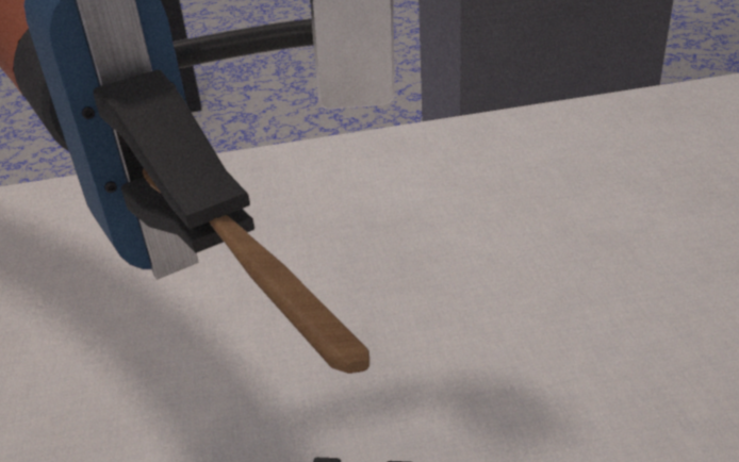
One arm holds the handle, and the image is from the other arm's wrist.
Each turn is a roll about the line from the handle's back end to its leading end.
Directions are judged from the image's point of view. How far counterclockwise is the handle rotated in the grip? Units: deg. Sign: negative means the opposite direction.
-22
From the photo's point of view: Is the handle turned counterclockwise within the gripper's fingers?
No
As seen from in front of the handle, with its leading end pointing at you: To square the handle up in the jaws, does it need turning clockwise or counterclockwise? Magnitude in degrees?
Counterclockwise, 22°
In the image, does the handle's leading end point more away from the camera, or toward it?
Toward
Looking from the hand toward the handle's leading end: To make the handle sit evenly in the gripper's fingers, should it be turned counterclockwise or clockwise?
Clockwise
